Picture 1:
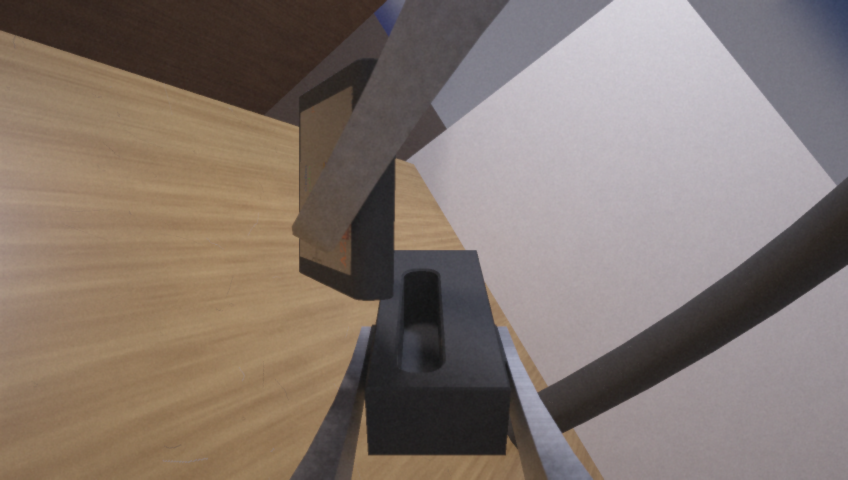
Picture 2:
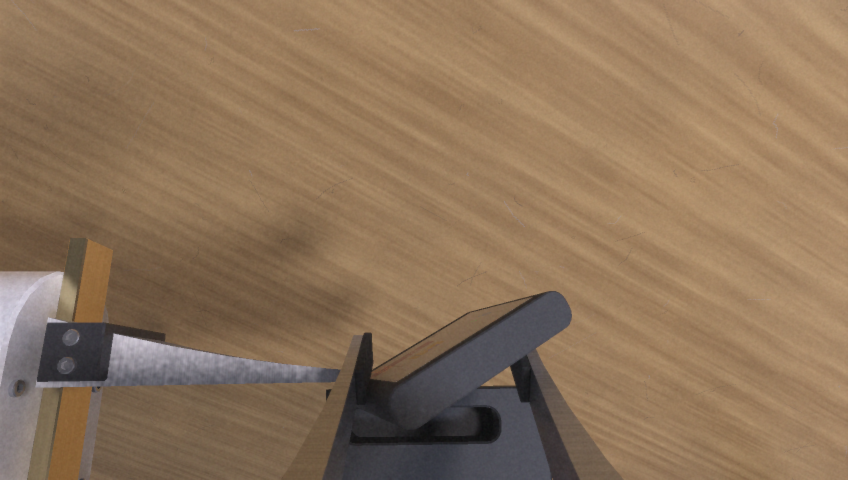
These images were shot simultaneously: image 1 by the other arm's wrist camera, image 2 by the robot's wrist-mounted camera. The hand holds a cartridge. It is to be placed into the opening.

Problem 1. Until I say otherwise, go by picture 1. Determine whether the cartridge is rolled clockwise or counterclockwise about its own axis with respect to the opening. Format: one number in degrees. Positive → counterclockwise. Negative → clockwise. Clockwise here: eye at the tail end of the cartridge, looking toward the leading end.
29
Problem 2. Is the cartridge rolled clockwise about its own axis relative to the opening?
No
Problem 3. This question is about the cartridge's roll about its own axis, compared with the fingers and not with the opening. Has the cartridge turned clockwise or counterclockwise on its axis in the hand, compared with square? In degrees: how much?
29 degrees counterclockwise
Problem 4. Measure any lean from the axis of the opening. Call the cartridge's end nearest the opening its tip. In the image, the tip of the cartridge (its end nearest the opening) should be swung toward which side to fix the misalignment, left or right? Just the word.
right
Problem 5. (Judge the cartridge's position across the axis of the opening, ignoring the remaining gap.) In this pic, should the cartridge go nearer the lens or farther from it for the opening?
Nearer
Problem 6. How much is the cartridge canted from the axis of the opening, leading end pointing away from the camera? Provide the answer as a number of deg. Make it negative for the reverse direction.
-18
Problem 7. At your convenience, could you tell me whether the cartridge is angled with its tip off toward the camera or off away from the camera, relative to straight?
Toward
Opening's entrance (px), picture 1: [420, 310]
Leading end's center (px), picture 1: [339, 283]
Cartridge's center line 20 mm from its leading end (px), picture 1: [340, 204]
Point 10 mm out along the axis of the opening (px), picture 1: [420, 276]
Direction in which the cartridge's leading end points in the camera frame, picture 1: [-0.02, 1.00, 0.08]
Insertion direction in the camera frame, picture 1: [0.00, 0.92, 0.38]
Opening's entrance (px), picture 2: [420, 425]
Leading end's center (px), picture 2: [421, 357]
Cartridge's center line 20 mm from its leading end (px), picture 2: [442, 356]
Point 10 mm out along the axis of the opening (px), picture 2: [420, 428]
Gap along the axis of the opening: 7.8 mm
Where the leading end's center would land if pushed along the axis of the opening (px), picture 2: [421, 358]
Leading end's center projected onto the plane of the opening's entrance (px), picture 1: [341, 309]
